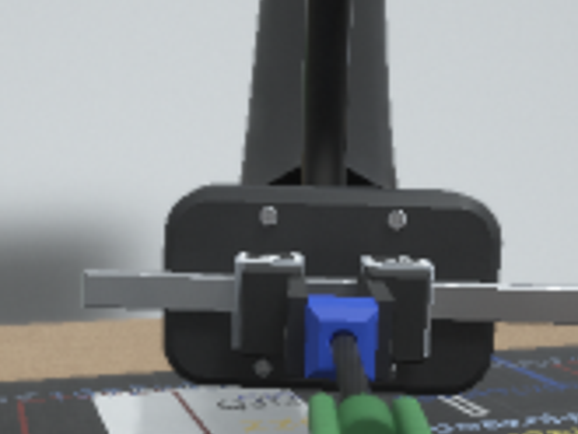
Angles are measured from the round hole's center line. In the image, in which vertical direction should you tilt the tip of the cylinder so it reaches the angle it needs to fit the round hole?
Down
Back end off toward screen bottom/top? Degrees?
Toward screen bottom, 4°
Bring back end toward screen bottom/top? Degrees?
Toward screen top, 4°
